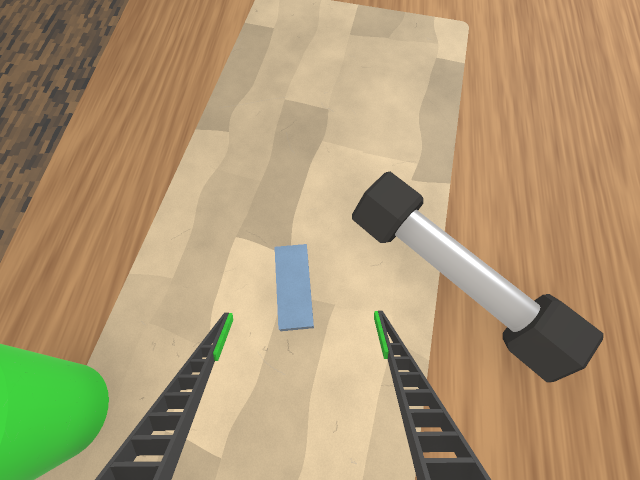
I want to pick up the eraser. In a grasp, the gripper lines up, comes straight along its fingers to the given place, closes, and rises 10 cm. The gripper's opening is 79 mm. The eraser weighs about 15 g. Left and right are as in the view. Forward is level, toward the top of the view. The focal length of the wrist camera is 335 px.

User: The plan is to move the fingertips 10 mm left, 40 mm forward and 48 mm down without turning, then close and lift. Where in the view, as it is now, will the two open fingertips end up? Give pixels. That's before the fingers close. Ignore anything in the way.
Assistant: (241, 270) and (348, 268)

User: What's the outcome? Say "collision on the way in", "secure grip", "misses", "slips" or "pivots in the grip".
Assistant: secure grip

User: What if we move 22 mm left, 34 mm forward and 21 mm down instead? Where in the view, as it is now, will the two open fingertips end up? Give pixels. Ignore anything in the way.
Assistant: (212, 268) and (333, 267)

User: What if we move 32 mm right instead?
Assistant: (289, 316) and (430, 314)
